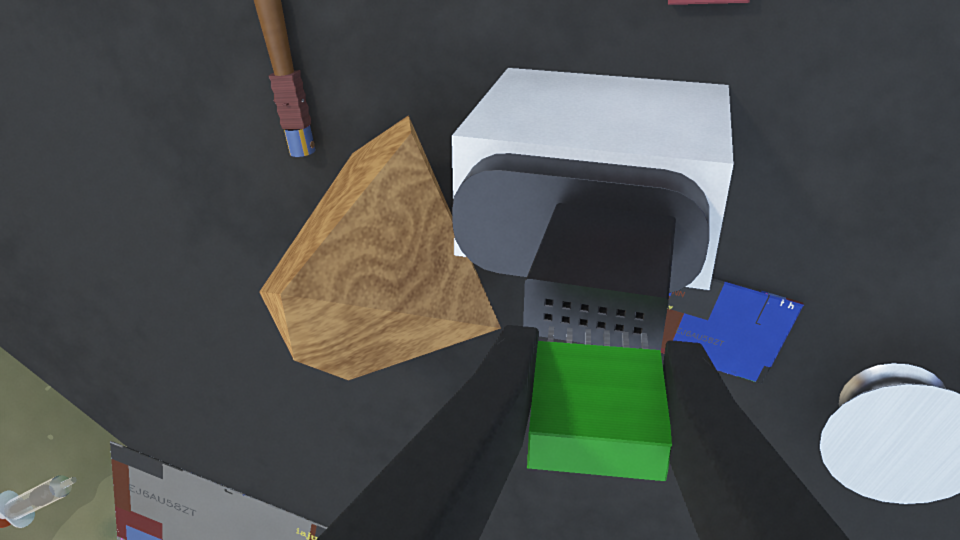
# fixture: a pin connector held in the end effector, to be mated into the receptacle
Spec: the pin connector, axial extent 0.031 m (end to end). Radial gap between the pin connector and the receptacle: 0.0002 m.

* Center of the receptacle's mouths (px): (592,316)
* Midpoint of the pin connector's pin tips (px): (596,339)
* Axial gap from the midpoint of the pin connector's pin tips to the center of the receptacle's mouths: 3.1 mm
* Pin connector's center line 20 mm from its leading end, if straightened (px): (581,407)
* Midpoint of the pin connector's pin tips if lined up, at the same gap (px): (590,326)
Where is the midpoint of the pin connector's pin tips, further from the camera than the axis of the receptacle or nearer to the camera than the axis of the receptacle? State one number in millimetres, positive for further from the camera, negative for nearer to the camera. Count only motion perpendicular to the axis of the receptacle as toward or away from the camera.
+2.7
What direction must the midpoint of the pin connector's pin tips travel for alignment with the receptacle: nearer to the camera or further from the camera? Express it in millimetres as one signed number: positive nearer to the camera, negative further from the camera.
+2.7
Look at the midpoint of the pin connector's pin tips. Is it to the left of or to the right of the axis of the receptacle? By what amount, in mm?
1.7 mm right
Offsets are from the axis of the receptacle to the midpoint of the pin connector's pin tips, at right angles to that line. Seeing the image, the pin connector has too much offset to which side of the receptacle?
The right
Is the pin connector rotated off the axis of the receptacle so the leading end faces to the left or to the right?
Left
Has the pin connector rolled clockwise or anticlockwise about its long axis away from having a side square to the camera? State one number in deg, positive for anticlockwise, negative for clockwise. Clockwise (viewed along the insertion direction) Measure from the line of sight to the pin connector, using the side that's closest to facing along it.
-5
